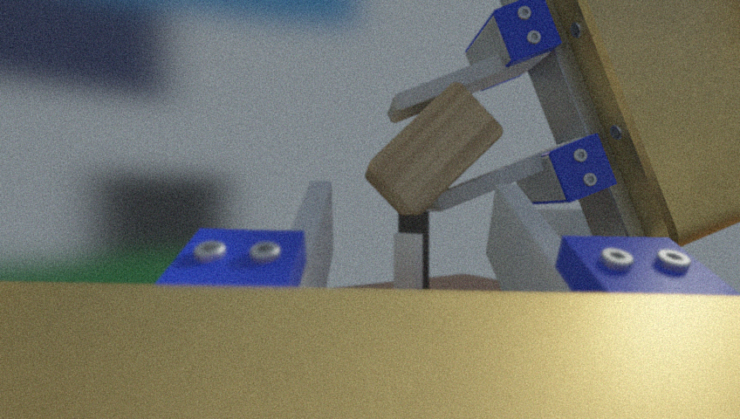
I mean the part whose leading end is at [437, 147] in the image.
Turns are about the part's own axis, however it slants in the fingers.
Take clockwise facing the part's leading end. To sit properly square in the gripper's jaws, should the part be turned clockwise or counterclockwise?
Clockwise

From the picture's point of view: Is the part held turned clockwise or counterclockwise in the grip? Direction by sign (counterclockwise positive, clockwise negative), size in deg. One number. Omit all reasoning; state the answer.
22

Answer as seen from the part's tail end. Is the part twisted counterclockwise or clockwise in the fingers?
Clockwise

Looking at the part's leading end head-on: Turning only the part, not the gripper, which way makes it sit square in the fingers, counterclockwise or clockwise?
Clockwise
